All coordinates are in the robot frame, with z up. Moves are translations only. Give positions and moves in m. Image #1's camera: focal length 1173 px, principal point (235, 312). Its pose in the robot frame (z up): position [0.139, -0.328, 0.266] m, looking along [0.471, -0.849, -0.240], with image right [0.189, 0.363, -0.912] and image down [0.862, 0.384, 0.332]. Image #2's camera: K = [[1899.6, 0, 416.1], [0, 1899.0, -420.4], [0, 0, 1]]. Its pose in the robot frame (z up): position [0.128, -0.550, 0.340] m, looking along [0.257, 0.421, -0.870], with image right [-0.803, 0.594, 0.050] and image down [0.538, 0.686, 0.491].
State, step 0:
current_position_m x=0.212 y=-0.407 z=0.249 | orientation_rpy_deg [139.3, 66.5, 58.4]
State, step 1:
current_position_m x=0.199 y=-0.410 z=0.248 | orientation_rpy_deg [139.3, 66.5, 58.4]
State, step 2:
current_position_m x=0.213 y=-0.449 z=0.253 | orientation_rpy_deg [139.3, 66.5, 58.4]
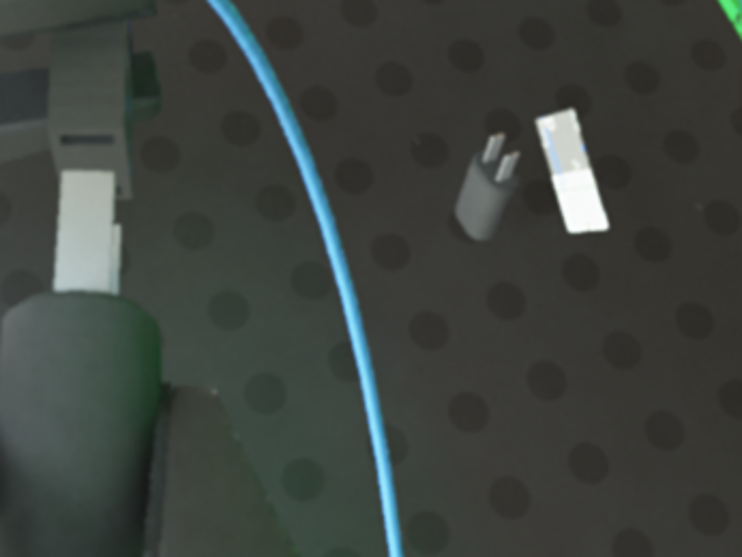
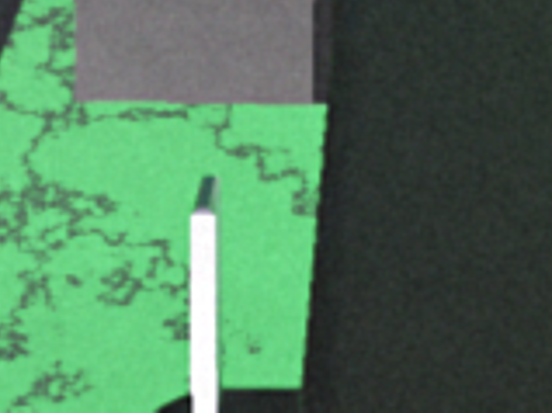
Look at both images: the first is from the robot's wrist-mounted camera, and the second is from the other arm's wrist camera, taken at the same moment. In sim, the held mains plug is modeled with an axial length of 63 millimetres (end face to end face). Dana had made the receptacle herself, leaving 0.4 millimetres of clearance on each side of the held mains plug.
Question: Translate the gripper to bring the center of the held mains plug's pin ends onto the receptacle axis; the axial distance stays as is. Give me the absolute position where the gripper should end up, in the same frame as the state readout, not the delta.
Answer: x=0.218 y=-0.453 z=0.253
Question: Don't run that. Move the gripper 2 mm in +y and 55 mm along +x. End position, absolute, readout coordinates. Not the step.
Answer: x=0.268 y=-0.447 z=0.253
